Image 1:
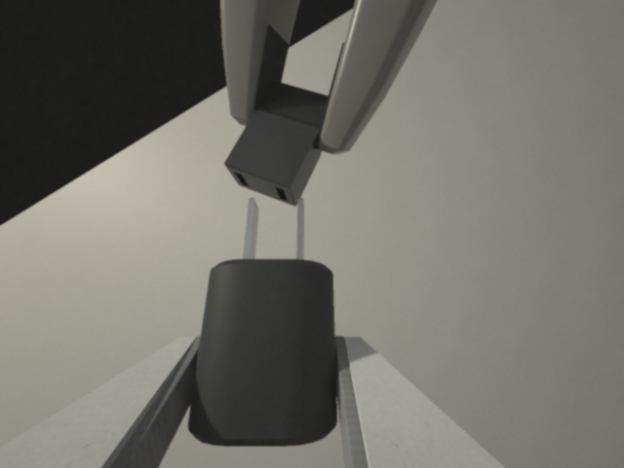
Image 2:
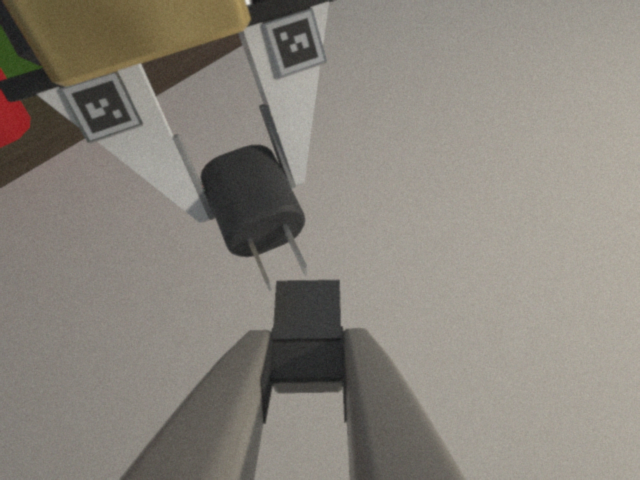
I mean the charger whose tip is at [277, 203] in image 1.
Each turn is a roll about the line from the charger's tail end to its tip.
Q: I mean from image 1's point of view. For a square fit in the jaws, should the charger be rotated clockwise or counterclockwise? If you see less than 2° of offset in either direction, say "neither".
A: neither

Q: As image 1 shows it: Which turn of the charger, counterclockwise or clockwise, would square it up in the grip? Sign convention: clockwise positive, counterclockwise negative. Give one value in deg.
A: 0
